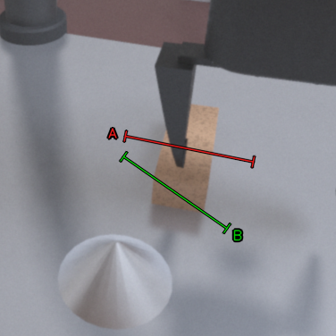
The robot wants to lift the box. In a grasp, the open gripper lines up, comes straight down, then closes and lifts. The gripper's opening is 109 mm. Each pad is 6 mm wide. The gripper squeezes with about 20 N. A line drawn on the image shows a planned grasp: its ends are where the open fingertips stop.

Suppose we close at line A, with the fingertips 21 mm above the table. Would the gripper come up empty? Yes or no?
No
